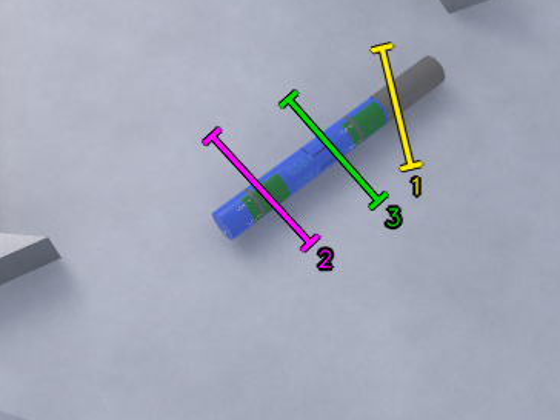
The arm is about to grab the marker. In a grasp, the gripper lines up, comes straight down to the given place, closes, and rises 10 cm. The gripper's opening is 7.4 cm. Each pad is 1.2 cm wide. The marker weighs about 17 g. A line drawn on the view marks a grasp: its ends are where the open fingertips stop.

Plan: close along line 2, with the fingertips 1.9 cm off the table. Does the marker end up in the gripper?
No.
